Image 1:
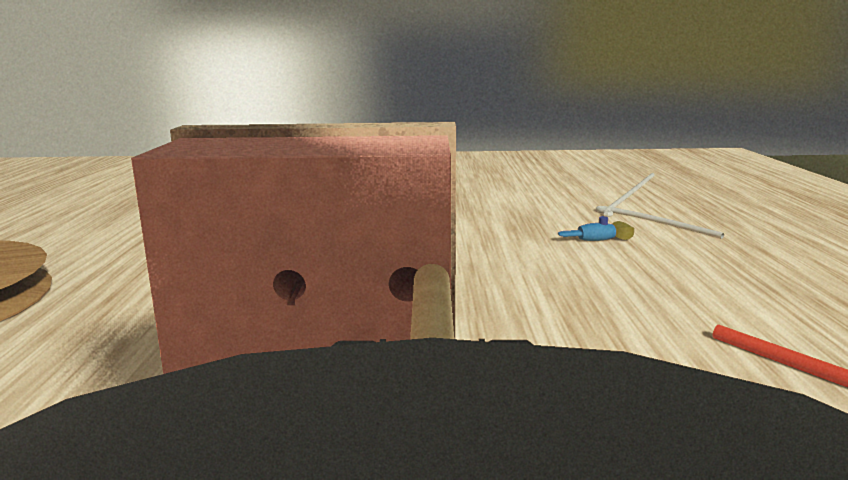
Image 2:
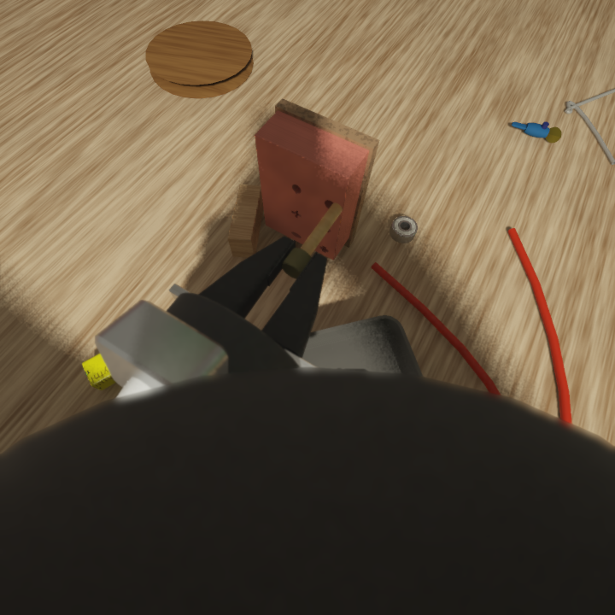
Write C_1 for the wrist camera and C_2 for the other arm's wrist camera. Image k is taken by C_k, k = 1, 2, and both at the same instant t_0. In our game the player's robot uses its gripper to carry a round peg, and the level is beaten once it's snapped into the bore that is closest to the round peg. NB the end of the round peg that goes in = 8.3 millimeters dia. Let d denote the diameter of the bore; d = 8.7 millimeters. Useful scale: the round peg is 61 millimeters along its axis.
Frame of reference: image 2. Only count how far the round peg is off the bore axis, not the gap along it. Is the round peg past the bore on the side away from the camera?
No

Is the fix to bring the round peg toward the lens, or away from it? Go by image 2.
Away from the lens, 2.7 mm.

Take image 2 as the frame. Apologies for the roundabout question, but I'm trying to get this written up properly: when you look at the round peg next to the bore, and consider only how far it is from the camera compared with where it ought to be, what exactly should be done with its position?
Move it farther from the camera

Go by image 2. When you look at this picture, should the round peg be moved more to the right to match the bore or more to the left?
left

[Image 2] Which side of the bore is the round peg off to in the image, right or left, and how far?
Right, 5.2 mm
